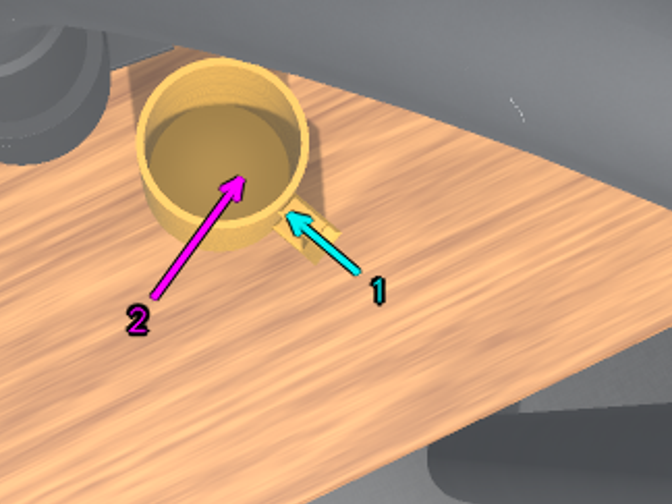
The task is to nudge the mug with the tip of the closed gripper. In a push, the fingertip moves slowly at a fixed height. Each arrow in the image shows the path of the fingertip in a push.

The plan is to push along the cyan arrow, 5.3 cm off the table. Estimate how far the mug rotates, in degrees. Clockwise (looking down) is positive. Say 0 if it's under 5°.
0
